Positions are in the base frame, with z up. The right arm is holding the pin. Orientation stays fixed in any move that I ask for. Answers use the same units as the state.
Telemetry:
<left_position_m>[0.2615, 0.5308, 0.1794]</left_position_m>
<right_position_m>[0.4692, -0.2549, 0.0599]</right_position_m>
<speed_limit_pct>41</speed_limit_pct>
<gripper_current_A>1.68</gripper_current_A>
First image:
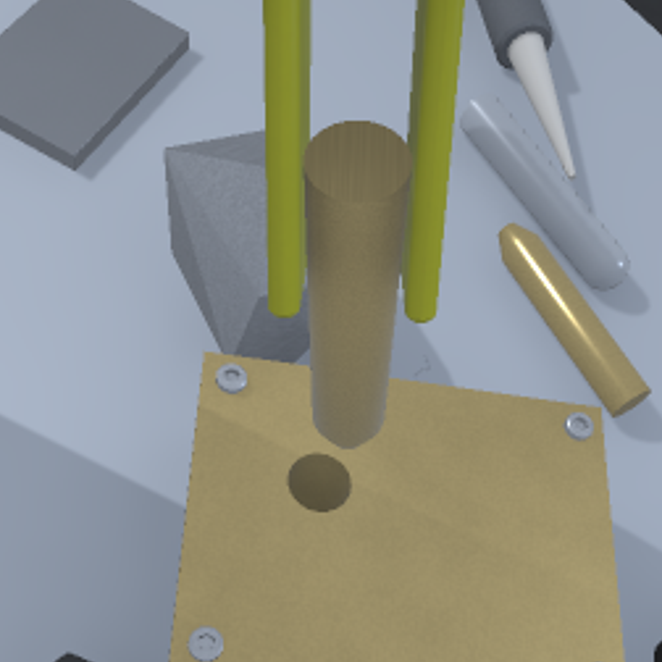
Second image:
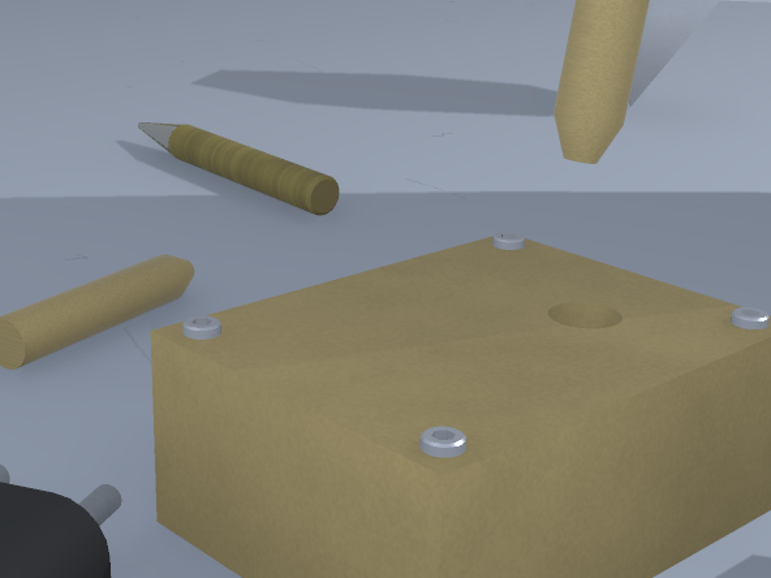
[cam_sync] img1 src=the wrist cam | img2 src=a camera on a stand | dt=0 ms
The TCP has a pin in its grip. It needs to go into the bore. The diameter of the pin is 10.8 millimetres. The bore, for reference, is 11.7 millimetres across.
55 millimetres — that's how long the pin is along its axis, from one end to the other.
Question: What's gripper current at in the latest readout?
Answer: 1.68 A
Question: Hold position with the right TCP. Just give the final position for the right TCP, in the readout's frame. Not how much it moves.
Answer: [0.4692, -0.2549, 0.0599]
